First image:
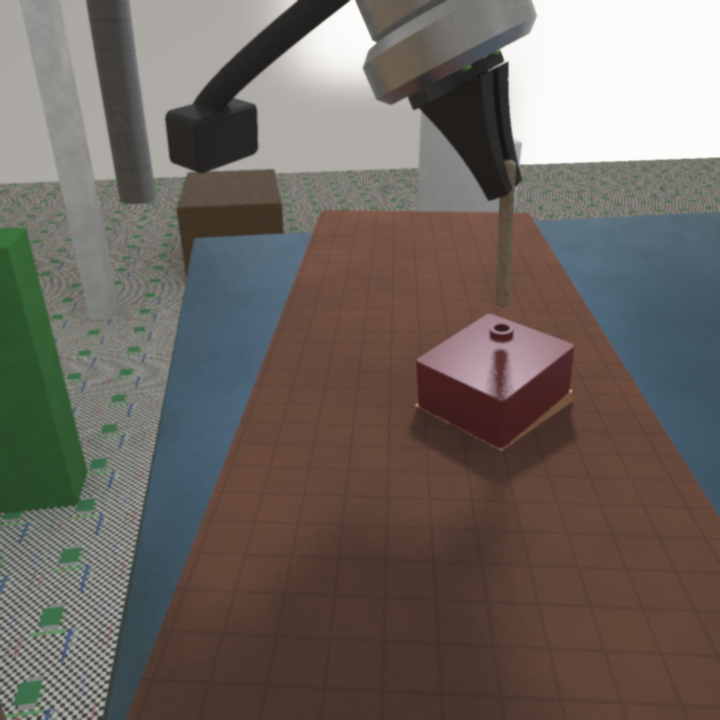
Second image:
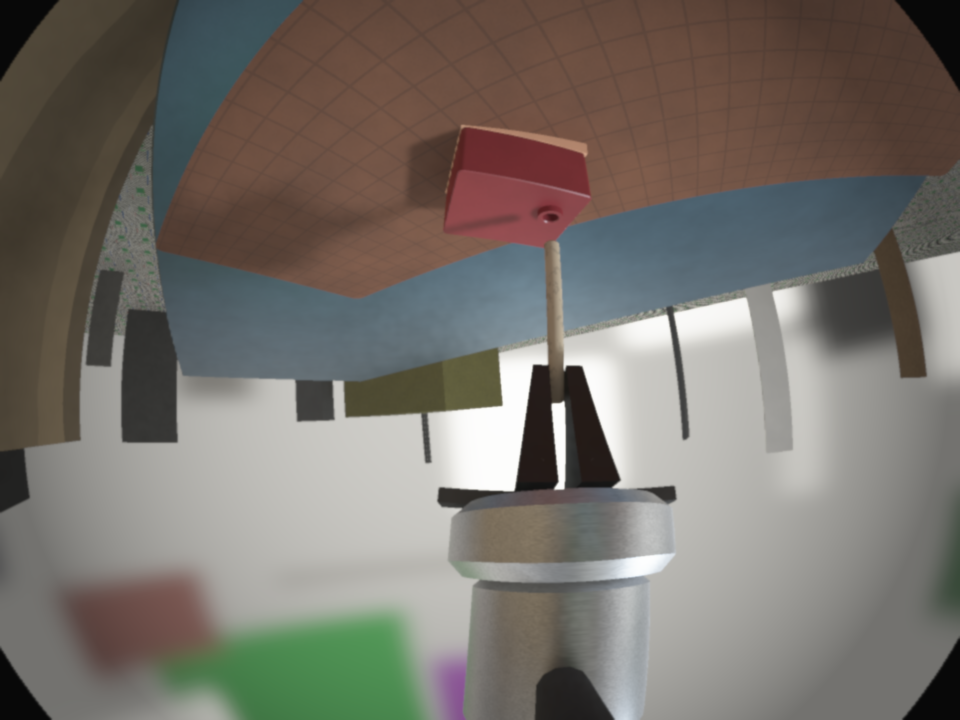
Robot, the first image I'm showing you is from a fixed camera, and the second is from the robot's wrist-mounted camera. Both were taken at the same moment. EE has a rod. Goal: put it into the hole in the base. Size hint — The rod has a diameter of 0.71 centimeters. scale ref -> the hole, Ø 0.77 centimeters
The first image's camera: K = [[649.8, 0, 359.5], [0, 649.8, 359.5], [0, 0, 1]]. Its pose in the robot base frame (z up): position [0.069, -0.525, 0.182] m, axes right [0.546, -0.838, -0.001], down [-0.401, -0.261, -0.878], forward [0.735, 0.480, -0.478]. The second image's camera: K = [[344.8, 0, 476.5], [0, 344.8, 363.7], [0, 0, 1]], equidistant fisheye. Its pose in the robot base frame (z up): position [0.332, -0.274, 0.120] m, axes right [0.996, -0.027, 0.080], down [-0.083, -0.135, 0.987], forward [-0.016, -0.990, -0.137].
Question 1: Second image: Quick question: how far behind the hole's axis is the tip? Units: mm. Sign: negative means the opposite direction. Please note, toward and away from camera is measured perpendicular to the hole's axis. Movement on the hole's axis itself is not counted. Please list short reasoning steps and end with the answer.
The second image: tip at (551, 242), hole at (550, 218)
The first image: tip at (502, 305), hole at (501, 327)
Let g be the gap along the axis, d the offset away from the second image's camera, and s the offset to the right in the second image
s ≈ -0.3 mm
In the second image it looks 11.6 mm out along the axis: 0.83 g + 0.55 d = 11.6
In the first image it looks 0.0 mm across the axis (right is positive): 0.98 d + 0.18 s = 0.0
Solving: g = 13.9 mm, d = 0.1 mm
Answer: 0.1
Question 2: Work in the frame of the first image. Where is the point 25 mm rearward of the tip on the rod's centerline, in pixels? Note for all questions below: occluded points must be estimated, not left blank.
(504, 260)
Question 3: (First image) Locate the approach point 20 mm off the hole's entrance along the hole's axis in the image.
(502, 294)
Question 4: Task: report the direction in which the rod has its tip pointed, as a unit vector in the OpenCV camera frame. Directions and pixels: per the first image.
[0.08, 0.84, 0.54]
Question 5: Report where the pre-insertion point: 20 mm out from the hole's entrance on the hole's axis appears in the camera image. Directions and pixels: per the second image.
(552, 253)
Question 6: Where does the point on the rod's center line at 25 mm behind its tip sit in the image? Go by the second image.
(553, 291)
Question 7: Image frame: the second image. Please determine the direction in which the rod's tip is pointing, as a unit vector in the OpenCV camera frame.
[0.03, -0.99, 0.16]
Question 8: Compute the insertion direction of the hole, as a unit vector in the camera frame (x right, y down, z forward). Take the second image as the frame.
[0.04, -0.99, 0.16]
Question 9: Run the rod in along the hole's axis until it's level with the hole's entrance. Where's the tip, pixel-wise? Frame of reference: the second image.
(549, 218)
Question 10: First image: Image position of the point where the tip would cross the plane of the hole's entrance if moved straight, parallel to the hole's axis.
(501, 328)
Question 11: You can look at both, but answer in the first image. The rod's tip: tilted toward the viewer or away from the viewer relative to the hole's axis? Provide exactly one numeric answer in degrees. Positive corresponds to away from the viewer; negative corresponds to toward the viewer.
0
